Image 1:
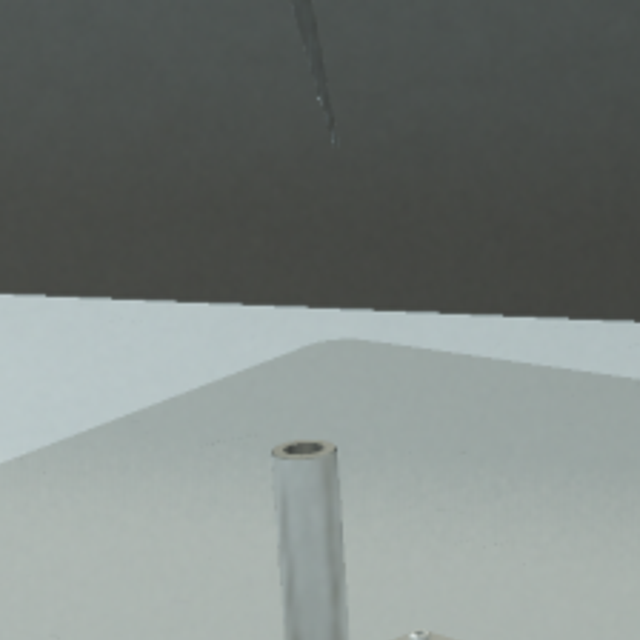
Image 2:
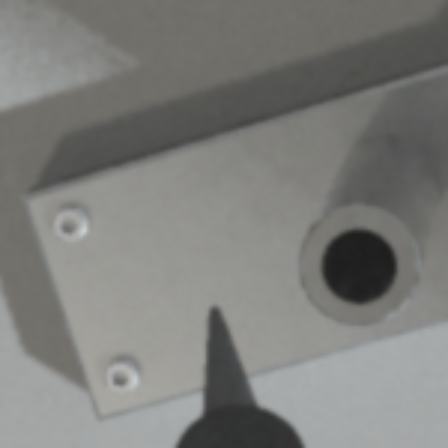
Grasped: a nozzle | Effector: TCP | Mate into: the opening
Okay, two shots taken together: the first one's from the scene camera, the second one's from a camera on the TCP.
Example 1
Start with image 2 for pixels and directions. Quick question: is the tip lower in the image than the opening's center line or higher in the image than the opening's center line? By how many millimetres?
higher, 7.7 mm
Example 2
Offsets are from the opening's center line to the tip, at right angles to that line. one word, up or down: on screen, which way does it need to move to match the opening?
down
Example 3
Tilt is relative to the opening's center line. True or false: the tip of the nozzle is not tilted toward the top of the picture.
False
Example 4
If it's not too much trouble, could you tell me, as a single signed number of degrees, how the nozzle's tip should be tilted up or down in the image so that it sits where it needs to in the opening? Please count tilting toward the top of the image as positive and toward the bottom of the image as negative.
-2.9°
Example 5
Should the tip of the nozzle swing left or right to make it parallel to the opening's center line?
right
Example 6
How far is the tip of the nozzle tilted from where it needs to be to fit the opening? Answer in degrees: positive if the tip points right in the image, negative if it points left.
-9.3°
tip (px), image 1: (336, 146)
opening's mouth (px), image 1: (303, 448)
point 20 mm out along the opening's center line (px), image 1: (297, 355)
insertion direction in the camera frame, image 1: [0.06, 0.95, 0.29]
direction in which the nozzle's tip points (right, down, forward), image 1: [0.22, 0.92, 0.31]
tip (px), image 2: (215, 312)
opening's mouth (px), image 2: (359, 266)
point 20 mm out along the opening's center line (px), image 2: (346, 301)
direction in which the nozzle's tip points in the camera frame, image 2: [-0.06, -0.34, 0.94]
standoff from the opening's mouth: 63.7 mm
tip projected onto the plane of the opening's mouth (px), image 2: (285, 196)
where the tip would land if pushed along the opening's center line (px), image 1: (356, 450)
